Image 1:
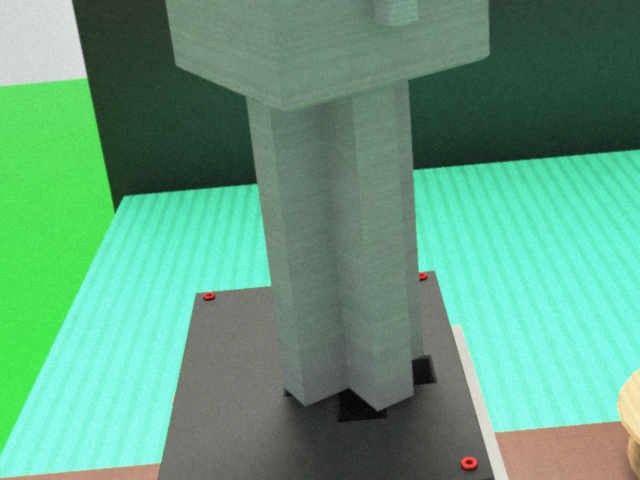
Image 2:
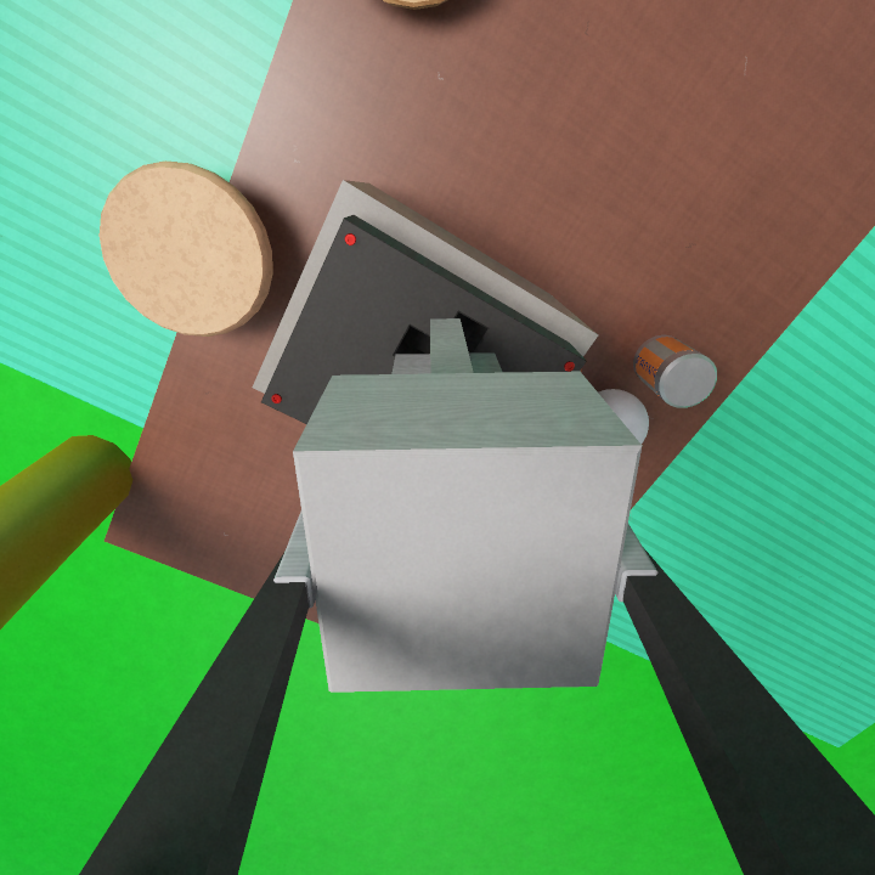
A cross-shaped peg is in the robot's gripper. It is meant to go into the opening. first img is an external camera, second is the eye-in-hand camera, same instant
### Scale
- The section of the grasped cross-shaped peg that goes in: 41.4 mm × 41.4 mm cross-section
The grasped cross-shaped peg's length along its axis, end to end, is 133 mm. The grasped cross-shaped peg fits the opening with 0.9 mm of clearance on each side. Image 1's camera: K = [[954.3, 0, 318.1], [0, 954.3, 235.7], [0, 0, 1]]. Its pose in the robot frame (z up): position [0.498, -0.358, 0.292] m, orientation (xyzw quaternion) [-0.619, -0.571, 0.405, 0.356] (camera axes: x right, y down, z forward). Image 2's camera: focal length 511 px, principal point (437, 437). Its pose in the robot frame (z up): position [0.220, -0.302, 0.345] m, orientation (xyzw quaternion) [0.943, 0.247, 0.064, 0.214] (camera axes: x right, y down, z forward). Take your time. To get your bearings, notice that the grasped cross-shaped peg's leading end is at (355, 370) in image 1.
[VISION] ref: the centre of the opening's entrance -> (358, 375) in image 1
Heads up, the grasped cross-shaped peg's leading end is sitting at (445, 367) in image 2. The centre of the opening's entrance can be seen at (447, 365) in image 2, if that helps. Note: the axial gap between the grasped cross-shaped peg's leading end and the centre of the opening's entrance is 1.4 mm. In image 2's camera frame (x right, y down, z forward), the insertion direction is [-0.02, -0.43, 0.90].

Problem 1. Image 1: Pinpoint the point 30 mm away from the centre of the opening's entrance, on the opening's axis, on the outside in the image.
(350, 285)
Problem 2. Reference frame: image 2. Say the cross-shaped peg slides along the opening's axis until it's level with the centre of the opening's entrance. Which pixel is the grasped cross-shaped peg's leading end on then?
(445, 366)
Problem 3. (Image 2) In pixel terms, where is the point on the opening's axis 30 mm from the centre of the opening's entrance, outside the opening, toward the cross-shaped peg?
(449, 389)
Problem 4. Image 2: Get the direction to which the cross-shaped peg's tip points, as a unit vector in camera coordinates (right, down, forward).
[-0.02, -0.43, 0.90]
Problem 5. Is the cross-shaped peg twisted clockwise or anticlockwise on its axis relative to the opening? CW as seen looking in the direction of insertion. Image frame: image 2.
Anticlockwise
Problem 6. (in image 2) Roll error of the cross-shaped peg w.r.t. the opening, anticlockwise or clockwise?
Anticlockwise
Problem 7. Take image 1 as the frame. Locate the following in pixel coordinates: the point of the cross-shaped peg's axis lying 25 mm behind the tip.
(348, 296)
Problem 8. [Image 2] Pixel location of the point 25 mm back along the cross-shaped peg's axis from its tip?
(447, 388)
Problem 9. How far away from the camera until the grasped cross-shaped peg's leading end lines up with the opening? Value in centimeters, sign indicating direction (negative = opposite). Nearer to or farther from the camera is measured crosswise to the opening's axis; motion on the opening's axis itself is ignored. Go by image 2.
-0.06
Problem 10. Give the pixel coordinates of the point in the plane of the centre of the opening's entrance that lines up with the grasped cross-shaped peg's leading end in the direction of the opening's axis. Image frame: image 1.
(355, 374)
